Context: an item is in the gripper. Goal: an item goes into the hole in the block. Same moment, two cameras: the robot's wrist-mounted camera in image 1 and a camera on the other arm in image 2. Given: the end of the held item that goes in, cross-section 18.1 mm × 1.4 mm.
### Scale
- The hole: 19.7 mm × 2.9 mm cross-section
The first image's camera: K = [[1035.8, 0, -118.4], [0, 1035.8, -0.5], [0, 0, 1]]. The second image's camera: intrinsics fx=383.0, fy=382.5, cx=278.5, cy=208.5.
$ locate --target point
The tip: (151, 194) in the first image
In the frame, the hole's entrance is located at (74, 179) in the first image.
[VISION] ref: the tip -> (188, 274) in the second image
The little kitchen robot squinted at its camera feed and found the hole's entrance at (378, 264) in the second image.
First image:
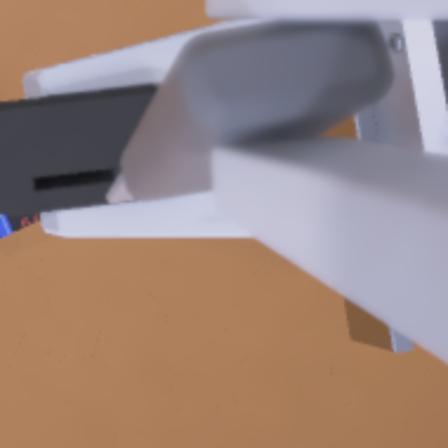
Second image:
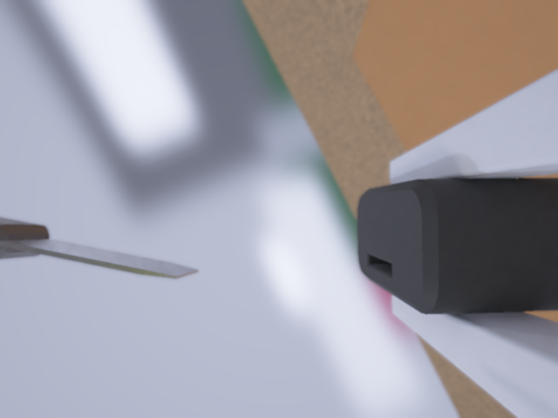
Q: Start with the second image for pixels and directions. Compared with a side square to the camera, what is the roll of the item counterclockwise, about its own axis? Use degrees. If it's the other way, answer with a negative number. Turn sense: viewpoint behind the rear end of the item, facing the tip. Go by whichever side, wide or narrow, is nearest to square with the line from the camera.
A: -10
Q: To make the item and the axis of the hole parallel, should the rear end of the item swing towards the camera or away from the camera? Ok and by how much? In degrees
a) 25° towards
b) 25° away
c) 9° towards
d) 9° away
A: c
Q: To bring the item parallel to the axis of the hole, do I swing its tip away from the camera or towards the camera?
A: Away
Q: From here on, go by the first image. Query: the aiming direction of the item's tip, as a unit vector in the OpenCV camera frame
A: [0.15, 0.28, 0.95]
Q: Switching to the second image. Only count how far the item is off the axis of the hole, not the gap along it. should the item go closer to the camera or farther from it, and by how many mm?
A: farther from the camera, 3 mm
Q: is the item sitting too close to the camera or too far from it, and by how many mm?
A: too close to the camera, 3 mm
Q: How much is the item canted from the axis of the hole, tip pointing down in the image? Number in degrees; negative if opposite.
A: 12
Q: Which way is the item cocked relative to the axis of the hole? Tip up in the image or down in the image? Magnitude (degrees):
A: Down, 12°
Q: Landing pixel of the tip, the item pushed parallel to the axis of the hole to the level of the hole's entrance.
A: (382, 269)
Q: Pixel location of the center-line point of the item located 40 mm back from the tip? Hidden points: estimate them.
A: (42, 245)
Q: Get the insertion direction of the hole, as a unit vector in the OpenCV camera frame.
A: [1.00, -0.01, 0.05]
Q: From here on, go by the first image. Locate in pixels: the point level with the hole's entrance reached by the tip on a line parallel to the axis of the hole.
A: (88, 181)
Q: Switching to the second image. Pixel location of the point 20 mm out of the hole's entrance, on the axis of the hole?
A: (301, 265)
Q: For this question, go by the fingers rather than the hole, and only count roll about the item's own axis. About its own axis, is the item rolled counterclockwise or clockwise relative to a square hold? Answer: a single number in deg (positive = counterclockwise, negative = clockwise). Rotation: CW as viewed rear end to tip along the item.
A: 9
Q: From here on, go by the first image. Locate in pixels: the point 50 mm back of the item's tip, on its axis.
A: (185, 162)
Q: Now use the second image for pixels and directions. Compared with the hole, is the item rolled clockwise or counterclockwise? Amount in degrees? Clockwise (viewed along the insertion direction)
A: Counterclockwise, 3°
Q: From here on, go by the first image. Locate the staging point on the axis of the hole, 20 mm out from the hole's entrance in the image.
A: (96, 183)
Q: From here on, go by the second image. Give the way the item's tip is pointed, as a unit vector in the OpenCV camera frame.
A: [0.98, 0.17, -0.13]
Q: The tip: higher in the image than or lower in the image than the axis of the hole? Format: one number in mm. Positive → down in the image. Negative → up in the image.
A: 1
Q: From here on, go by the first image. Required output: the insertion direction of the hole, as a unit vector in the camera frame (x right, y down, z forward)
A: [-0.06, 0.12, 0.99]
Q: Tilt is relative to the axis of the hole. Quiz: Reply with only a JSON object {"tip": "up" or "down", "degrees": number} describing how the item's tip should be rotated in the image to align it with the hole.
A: {"tip": "up", "degrees": 9}
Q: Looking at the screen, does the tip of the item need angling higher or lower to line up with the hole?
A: Higher
